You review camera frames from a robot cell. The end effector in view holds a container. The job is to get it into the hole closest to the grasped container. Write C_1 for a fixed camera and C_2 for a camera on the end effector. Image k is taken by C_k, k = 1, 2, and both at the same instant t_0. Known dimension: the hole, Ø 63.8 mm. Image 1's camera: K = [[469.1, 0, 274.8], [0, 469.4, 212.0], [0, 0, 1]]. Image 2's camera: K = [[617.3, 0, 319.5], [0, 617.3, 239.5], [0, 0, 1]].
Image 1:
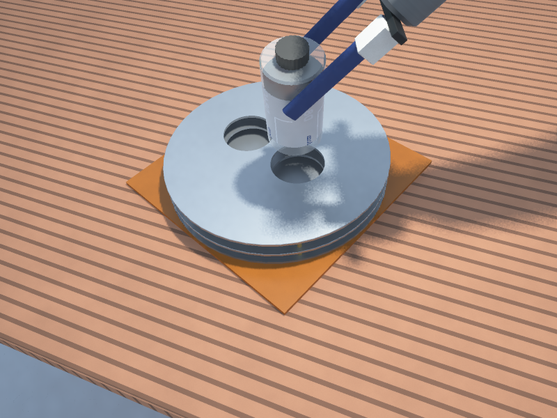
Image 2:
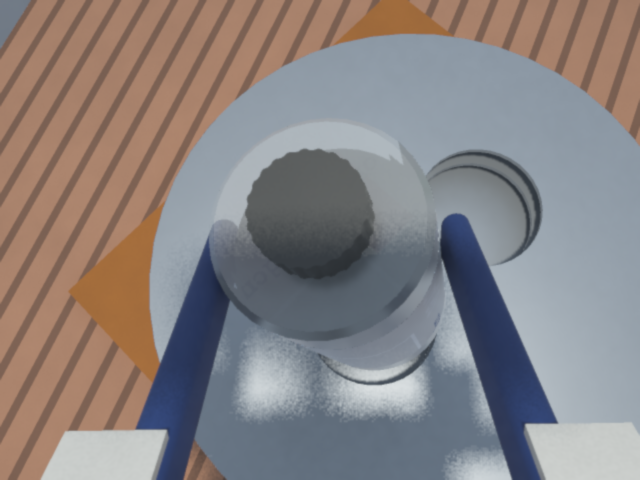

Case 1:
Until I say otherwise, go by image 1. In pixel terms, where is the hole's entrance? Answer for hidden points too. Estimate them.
(297, 162)
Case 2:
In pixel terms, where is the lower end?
(295, 134)
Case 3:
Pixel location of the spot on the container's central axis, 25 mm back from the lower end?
(294, 119)
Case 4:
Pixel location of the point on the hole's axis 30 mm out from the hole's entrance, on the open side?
(296, 144)
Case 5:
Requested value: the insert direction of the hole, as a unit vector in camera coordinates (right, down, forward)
[0.07, 0.61, 0.79]
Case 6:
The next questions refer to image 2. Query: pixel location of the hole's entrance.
(372, 319)
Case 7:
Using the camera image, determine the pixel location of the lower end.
(373, 299)
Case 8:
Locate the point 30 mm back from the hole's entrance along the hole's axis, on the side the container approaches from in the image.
(375, 309)
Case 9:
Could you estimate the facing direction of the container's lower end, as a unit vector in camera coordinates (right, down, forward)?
[0.21, 0.26, 0.94]
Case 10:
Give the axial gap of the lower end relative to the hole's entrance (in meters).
0.0472
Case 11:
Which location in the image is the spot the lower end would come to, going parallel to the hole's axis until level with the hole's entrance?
(369, 316)
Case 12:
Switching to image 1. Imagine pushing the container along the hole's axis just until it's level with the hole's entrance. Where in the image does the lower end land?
(296, 163)
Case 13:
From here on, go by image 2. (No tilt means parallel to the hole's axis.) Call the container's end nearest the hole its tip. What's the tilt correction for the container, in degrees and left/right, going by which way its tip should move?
10° left
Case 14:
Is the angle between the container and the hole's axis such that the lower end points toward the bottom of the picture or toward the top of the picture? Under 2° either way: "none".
none
